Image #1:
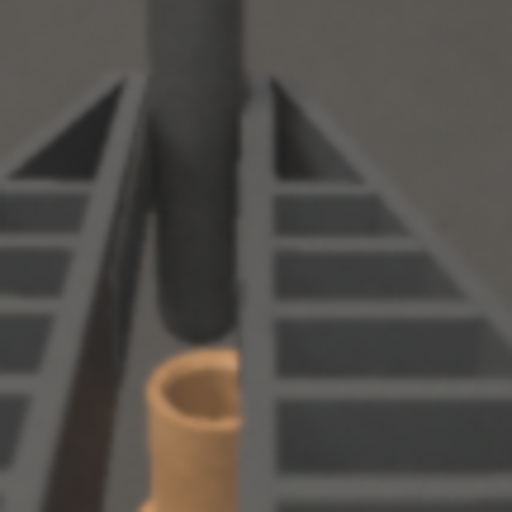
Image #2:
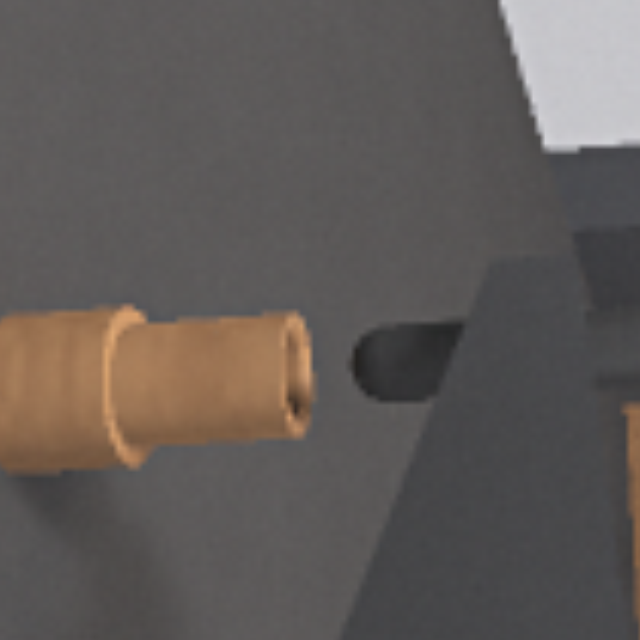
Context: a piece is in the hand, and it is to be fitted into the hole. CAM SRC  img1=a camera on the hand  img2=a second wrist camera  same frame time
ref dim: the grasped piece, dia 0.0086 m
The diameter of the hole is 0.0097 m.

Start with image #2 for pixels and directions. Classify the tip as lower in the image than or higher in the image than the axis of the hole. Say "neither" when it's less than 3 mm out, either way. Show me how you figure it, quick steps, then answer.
Tip at (352, 366), hole at (297, 375)
Gap along the axis ≈ 6.7 mm
Pushed straight in, it lands at (293, 370)
Its miss has a component of 4.9 px up in the image
Scale that way ≈ 8.98 px/mm
Offset = 4.9 / 8.98 = 0.5 mm
=> neither
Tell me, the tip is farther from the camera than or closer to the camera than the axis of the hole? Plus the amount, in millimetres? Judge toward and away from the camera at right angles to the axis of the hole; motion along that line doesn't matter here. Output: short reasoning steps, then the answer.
Image #2: tip at (352, 366), hole at (297, 375)
Image #1: tip at (200, 338), hole at (215, 388)
Let g be the gap along the axis, d the offset away from image #2's camera, and s the offset downward in image #2
s ≈ -0.5 mm
In image #2 it looks 6.1 mm out along the axis: 0.97 g + 0.25 d = 6.1
In image #1 it looks -1.4 mm across the axis (right is positive): 0.67 d + 0.74 s = -1.4
Solving: g = 6.7 mm, d = -1.5 mm
=> 1.5 mm closer
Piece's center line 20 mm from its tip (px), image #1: (197, 156)
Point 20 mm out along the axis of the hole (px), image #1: (213, 216)
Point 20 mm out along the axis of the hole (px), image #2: (473, 363)
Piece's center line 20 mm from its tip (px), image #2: (531, 354)
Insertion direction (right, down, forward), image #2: [-1.00, 0.07, 0.07]
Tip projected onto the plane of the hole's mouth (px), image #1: (201, 392)
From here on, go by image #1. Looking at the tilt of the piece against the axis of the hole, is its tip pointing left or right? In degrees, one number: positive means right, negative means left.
0
